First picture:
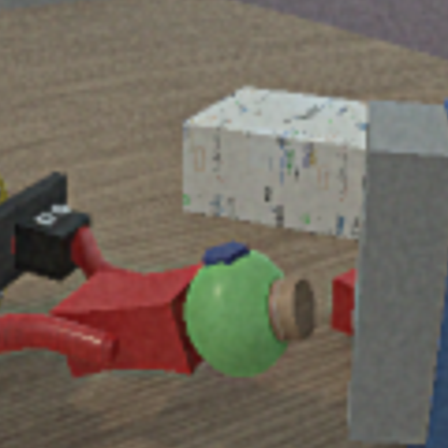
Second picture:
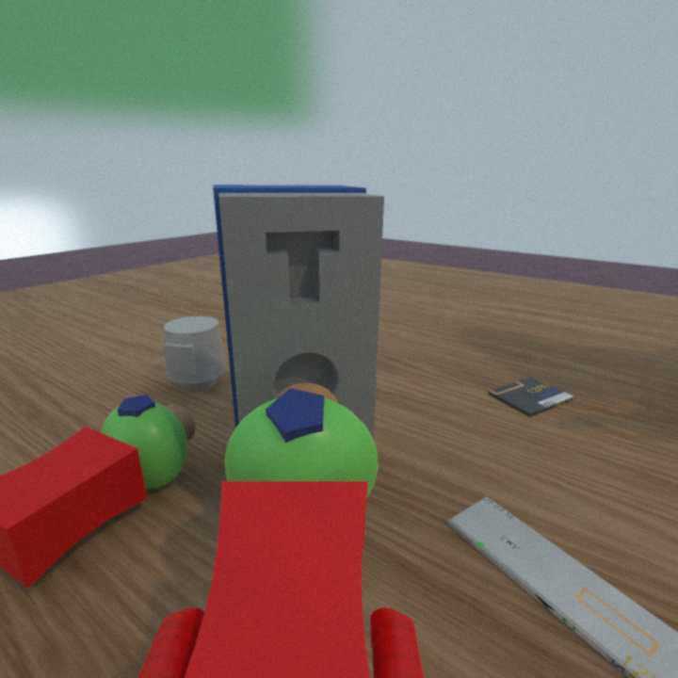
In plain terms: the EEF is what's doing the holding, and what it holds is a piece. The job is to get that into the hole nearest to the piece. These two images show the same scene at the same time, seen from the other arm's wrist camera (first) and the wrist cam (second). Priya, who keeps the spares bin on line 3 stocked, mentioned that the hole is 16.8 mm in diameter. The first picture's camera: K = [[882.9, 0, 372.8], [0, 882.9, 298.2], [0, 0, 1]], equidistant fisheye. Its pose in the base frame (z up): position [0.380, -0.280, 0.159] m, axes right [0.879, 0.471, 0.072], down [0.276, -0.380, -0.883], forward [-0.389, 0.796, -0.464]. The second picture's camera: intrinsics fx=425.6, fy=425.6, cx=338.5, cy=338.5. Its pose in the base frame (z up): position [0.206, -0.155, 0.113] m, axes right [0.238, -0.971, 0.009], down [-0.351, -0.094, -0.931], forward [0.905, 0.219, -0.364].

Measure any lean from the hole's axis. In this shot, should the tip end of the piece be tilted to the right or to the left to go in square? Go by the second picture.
It should be tilted to the left.
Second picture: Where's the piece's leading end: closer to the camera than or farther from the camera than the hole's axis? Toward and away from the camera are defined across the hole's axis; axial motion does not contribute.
Closer
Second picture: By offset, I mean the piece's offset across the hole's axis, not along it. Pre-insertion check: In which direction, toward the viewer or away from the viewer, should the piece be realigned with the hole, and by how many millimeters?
Away from the viewer, 1.2 mm
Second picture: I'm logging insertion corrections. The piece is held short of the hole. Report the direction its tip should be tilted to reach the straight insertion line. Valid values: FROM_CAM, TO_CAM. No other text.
FROM_CAM
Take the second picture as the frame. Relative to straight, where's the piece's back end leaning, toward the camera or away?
It's leaning away from the camera.
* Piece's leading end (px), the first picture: (304, 308)
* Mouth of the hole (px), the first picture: (355, 317)
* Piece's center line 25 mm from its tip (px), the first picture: (208, 315)
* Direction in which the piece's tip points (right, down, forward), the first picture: [0.95, -0.07, -0.30]
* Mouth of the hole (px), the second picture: (306, 383)
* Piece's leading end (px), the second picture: (307, 404)
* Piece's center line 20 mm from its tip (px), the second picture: (300, 479)
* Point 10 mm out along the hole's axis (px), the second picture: (314, 402)
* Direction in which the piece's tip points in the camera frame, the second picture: [0.00, -0.60, 0.80]
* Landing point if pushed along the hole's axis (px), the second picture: (298, 382)
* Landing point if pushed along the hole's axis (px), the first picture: (355, 311)
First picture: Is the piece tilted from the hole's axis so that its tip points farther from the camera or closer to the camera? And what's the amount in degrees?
20 degrees closer
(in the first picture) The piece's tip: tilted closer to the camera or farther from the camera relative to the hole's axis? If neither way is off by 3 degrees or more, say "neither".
Closer
